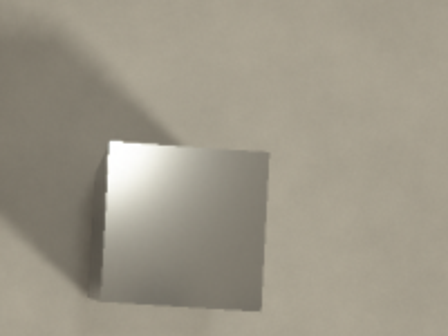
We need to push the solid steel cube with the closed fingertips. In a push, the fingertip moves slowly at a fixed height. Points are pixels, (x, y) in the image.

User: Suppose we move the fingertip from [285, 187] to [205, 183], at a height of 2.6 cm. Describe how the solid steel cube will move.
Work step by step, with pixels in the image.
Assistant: In the image, it goes mostly left.
The center of mass is at [167, 233].
The push's line passes above the center of mass.
Pushing left, above the center of mass, turns it counterclockwise.
Answer: It slides, and turns counterclockwise by about 15° (seen from above).
